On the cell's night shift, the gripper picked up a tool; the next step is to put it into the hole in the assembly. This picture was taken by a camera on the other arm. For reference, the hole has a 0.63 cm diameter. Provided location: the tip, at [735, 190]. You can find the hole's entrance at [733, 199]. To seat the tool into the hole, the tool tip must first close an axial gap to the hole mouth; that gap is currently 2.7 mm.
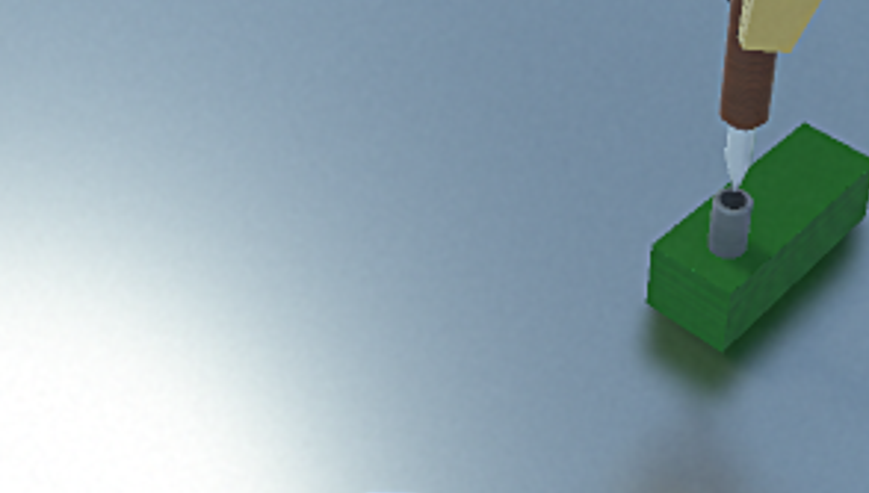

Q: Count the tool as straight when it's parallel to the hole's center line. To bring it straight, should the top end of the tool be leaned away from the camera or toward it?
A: Lean it 5 degrees toward the camera.
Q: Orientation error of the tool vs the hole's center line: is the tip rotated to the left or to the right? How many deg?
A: 1 degree right
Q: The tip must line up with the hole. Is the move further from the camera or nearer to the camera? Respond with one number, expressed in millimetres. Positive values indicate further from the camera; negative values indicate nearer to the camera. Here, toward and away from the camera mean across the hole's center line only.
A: 0.0
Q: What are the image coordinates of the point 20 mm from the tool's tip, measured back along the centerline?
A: [744, 114]
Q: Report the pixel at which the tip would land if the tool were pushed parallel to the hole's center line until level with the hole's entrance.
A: [733, 199]
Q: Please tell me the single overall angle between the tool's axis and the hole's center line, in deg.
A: 5
